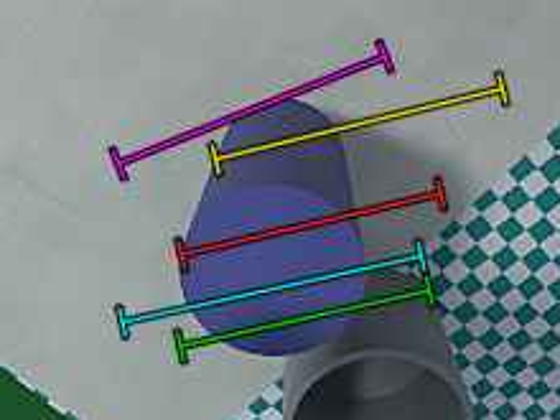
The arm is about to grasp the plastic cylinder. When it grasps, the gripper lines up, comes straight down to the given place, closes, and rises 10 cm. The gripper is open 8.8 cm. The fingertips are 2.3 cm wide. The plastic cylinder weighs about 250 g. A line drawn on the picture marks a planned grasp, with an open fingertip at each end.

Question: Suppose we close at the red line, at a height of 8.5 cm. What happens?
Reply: It's held firmly, and lifts cleanly.
